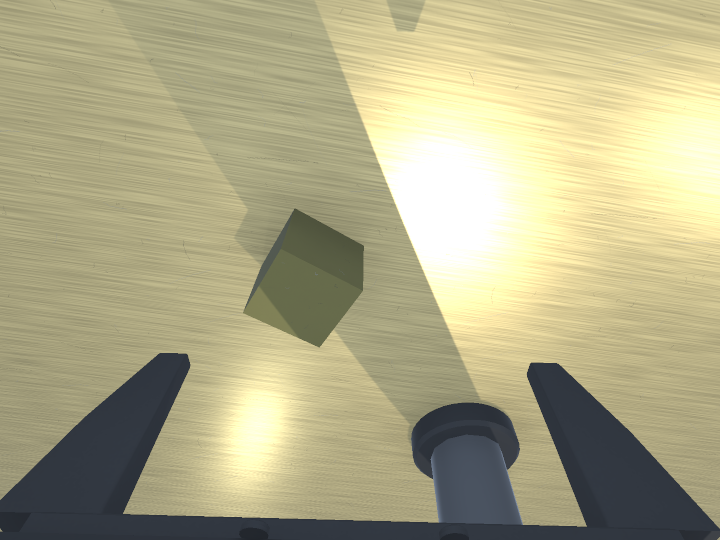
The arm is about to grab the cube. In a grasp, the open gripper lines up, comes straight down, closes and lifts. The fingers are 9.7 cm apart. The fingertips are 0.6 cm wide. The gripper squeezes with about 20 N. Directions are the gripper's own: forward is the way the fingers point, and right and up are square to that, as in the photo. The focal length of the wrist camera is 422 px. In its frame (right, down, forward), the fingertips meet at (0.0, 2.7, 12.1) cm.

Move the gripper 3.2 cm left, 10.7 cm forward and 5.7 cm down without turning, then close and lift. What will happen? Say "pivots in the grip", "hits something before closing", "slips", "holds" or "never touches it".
holds
